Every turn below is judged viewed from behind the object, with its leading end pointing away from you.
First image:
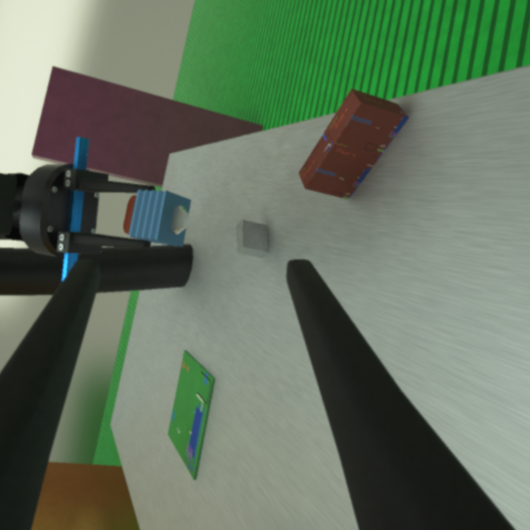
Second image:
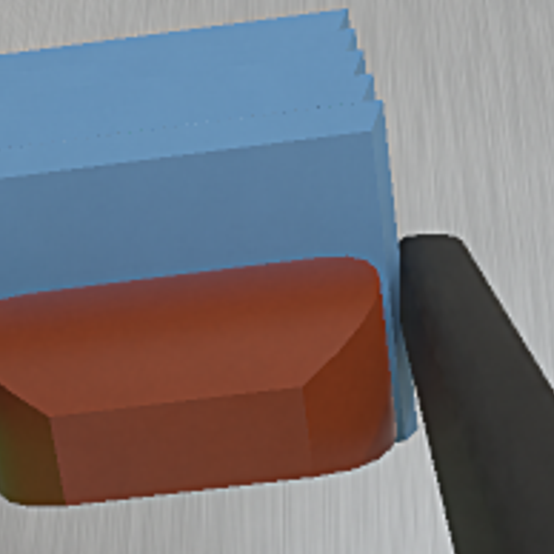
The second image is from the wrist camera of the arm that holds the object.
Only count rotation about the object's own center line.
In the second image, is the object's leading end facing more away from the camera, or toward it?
away
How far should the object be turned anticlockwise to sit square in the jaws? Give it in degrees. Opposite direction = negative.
-8
